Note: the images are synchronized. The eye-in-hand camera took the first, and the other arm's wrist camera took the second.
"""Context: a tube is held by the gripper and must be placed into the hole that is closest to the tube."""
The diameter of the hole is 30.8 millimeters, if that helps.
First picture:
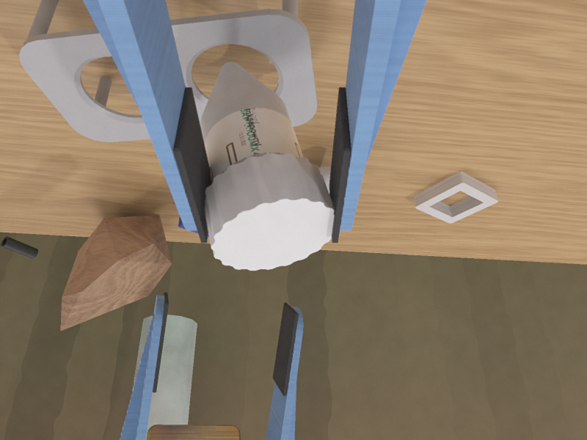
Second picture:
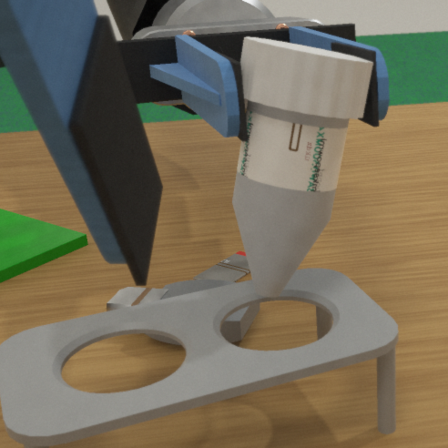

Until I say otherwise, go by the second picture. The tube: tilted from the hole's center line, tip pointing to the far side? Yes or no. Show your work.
If it were straight, the tube would be seen about 63° from end-on
It's seen about 71° from end-on
Its back end leans 71 - 63 = 8° to the far side, so its tip points to the near side
Final answer: no
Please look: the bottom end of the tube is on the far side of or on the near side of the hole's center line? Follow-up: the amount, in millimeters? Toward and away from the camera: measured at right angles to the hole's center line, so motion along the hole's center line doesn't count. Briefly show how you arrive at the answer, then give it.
The second picture: tip at (267,292), hole at (276,317)
The first picture: tip at (230,70), hole at (235,81)
Let g be the gap along the axis, d the offset away from the second picture's camera, and s the offset to the right in the second picture
s ≈ -2.0 mm
In the second picture it looks 7.1 mm out along the axis: 0.88 g + 0.48 d = 7.1
In the first picture it looks -3.5 mm out along the axis: 0.71 g - 0.7 d + 0.02 s = -3.5
Solving: g = 3.5 mm, d = 8.5 mm
Final answer: far side, 8.5 mm
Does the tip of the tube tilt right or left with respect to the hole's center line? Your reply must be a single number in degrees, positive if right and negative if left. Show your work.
Tip at (267,292)
50 mm back along its center line: (298,114)
If it were straight, that would be at (254,116)
The difference has a component of 44.4 px right
At about 3.9 px/mm, that's 44.4 / 3.9 = 11.4 mm
Its back end leans asin(11.4 / 50) = 13° that way, so its tip points left
Final answer: -13
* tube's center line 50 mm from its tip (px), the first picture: (262,187)
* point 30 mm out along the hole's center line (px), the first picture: (229,150)
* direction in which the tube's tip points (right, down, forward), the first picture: [-0.25, -0.81, 0.53]
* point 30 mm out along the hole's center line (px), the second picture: (269,214)
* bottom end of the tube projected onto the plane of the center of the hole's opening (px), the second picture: (268,304)
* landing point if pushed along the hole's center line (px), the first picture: (231,62)
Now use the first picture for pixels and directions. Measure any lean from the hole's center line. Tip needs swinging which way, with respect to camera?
Toward the camera.
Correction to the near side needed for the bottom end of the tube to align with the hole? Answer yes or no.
no
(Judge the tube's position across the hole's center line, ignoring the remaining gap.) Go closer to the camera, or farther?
Farther.
